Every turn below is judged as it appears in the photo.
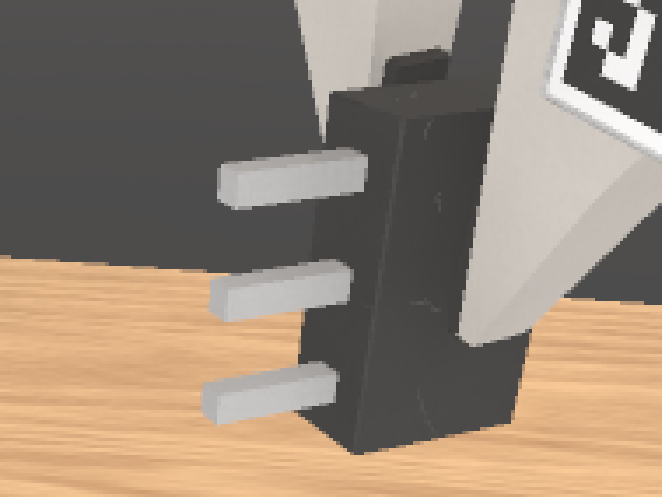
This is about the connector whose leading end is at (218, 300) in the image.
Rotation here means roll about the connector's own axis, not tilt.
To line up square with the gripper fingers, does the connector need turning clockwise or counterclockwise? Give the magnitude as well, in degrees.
clockwise, 8.4 degrees
